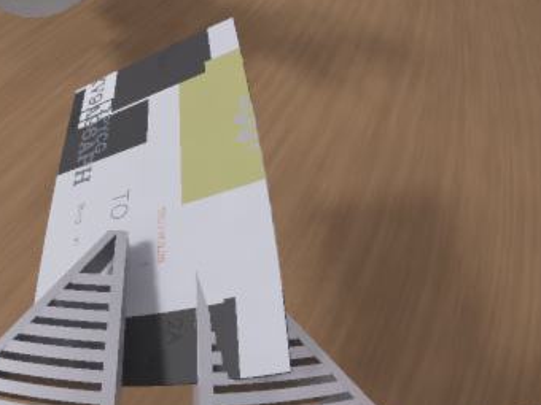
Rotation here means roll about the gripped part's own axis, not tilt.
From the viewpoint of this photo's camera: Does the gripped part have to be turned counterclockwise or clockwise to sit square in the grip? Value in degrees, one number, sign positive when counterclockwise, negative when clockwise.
-31
